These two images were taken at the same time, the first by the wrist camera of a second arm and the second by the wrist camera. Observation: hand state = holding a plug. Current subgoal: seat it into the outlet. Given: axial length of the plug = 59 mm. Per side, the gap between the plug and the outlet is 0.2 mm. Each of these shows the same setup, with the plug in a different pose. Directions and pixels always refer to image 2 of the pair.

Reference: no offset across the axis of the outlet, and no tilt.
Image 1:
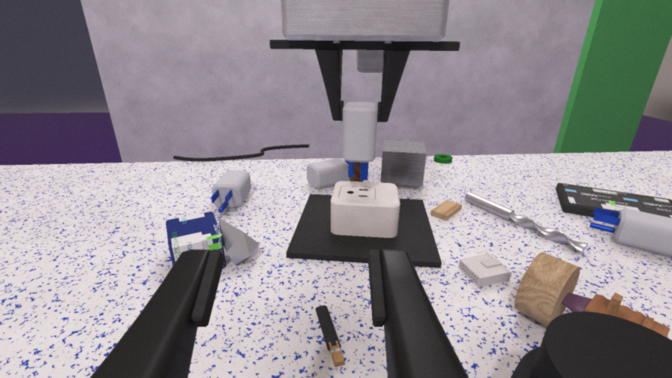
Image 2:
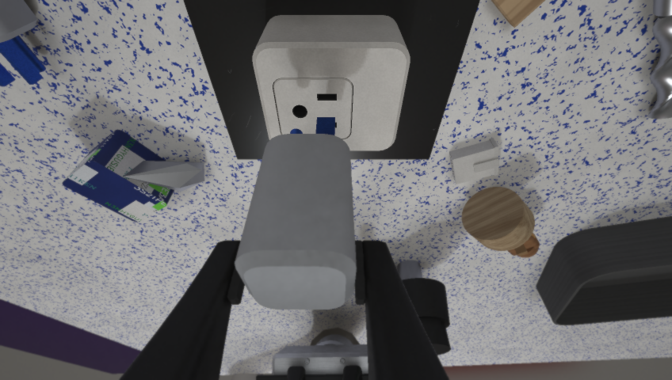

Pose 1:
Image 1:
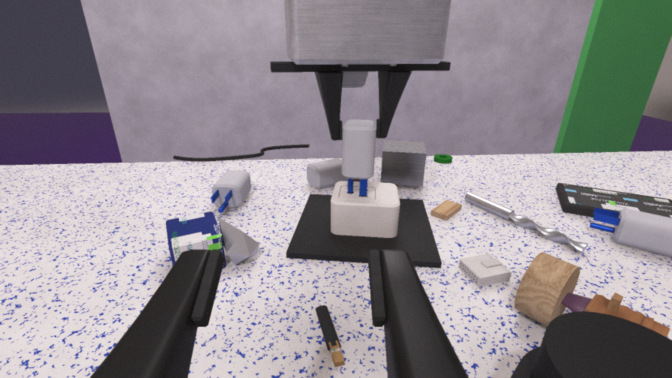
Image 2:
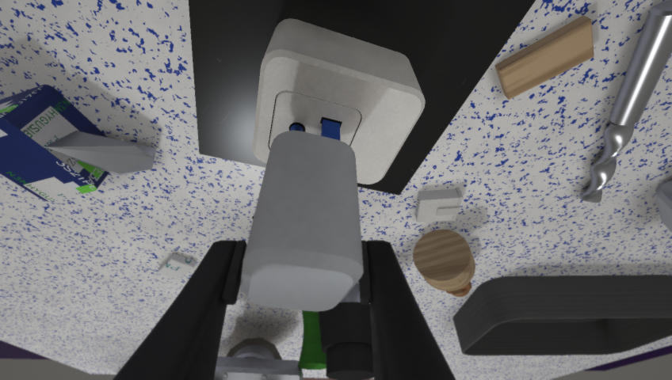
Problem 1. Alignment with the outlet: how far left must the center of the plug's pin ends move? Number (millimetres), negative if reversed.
-0.1

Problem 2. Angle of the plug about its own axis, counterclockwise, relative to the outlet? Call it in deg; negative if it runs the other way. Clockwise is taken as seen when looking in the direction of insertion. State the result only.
0

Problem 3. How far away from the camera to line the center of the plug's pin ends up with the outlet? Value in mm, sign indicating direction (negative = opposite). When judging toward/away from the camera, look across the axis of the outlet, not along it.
0.1

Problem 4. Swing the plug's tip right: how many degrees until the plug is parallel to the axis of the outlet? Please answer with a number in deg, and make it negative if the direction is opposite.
0
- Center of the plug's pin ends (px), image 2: [312, 133]

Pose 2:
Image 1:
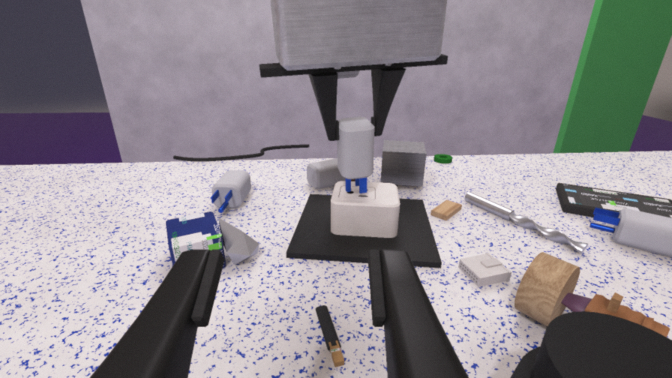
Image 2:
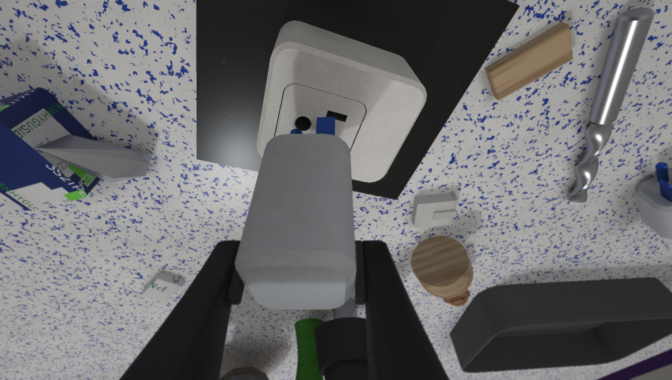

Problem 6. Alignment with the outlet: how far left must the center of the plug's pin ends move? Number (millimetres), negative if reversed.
-2.2

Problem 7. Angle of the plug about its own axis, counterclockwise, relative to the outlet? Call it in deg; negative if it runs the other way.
18

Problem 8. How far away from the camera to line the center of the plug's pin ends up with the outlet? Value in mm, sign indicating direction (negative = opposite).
-0.7

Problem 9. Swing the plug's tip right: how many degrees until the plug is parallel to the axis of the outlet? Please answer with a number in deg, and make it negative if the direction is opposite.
-3
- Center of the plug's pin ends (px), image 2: [312, 133]
